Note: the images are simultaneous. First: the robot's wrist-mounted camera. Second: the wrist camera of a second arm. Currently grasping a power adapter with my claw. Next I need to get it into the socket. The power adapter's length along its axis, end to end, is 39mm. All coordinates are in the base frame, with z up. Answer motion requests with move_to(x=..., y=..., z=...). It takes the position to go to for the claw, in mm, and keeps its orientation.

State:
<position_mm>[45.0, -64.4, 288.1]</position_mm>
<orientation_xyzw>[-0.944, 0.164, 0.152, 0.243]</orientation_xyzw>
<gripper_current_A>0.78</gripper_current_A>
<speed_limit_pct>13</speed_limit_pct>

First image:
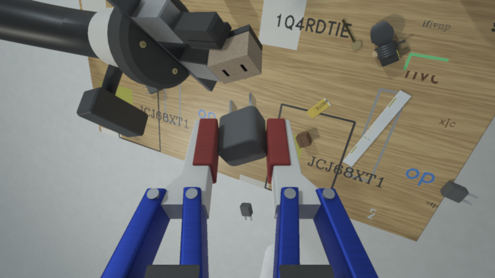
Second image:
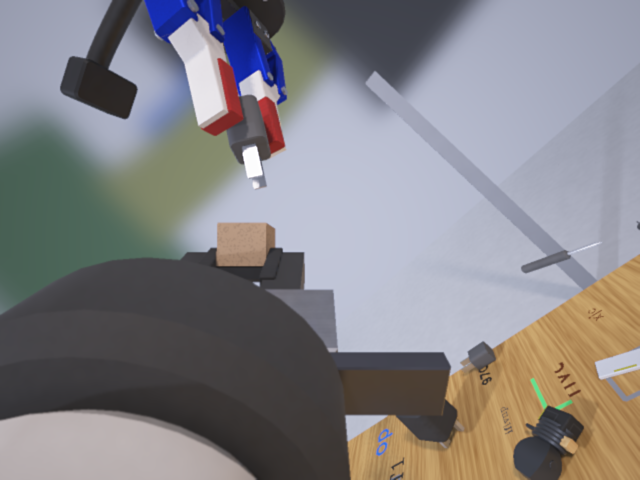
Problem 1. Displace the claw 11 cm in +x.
move_to(x=155.0, y=-64.4, z=288.1)
